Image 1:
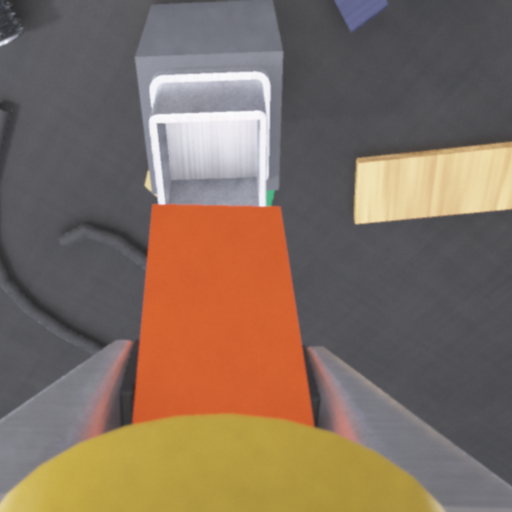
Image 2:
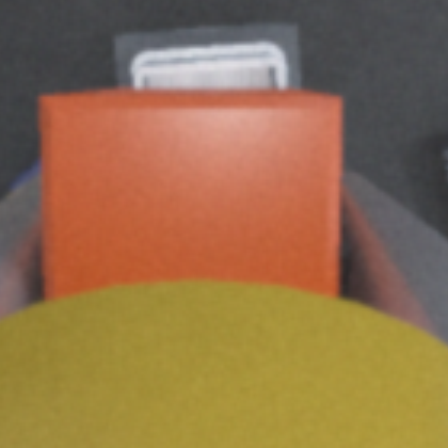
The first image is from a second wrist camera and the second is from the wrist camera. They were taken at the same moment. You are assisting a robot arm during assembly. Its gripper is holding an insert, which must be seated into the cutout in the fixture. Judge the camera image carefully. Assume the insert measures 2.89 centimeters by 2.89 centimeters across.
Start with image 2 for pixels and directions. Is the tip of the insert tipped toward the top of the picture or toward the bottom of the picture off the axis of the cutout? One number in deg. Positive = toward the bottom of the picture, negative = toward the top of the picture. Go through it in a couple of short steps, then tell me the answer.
Tip at (207, 172)
50 mm back along its center line: (197, 213)
If it were straight, that would be at (210, 240)
The difference has a component of 26.9 px toward the top of the picture
At about 8.13 px/mm, that's 26.9 / 8.13 = 3.3 mm
Its back end leans asin(3.3 / 50) = 4° that way, so its tip points toward the bottom of the picture
=> 4

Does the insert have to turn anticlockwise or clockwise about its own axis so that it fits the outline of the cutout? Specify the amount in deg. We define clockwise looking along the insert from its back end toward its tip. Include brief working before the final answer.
Across its tip, its midline runs from (130, 172) to (284, 172)
Matched to the cutout, that would run from (130, 177) to (284, 167)
So it's rolled about 4° clockwise
=> 4° anticlockwise

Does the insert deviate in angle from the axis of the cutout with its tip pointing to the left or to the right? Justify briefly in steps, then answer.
Tip at (207, 172)
50 mm back along its center line: (197, 213)
If it were straight, that would be at (210, 240)
The difference has a component of 12.8 px to the left
At about 8.34 px/mm, that's 12.8 / 8.34 = 1.5 mm
Its back end leans asin(1.5 / 50) = 2° that way, so its tip points to the right
=> Right

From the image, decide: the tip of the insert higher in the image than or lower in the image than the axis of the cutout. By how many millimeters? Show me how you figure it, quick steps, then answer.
Tip at (207, 172), cutout at (213, 136)
Gap along the axis ≈ 45.3 mm
Pushed straight in, it lands at (205, 138)
Its miss has a component of 1.6 px toward the bottom of the picture
Scale that way ≈ 4.53 px/mm
Offset = 1.6 / 4.53 = 0.4 mm
=> 0.4 mm lower
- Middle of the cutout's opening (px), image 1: (210, 170)
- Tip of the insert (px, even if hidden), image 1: (214, 254)
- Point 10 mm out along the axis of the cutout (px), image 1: (209, 186)
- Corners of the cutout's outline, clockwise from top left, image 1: (156, 122), (260, 119), (259, 213), (166, 216)
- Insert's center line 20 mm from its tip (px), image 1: (216, 309)
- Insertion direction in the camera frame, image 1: [0.01, -0.70, 0.71]
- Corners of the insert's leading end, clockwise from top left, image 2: (129, 95), (285, 95), (283, 248), (131, 247)
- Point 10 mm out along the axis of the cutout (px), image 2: (214, 142)
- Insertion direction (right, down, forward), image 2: [0.00, -0.23, 0.97]
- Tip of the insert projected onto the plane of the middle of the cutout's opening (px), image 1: (216, 169)
